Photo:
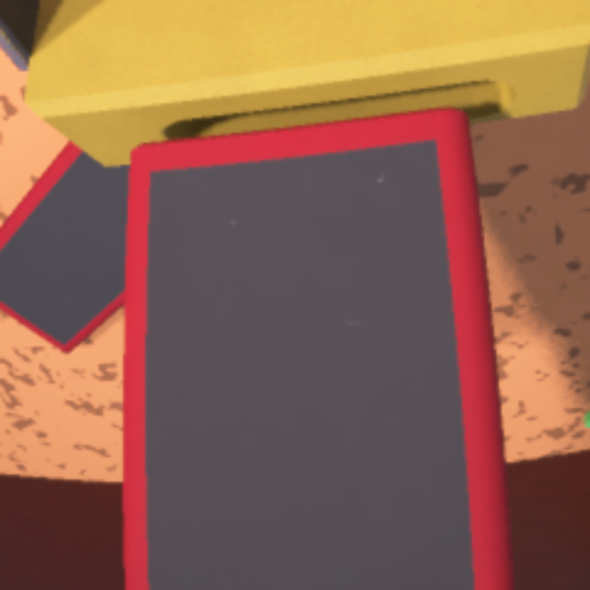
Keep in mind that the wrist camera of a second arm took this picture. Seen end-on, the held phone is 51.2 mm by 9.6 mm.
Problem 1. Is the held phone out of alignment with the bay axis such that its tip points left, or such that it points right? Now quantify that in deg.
0°

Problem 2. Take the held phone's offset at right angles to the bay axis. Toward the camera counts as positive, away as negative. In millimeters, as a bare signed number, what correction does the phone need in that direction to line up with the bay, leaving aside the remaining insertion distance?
-6.7

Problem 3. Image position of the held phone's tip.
(294, 136)

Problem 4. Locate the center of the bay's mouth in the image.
(336, 120)

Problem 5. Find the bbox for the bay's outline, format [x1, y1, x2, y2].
[165, 80, 514, 151]

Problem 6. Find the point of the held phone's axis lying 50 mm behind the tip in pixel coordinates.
(308, 483)

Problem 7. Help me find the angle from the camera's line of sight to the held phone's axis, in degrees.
69°

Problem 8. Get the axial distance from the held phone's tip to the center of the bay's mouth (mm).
5.0 mm

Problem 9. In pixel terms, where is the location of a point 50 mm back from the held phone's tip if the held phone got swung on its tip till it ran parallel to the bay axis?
(308, 483)

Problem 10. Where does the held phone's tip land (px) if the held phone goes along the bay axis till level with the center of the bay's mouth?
(293, 105)

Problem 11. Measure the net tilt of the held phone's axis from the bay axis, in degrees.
0°
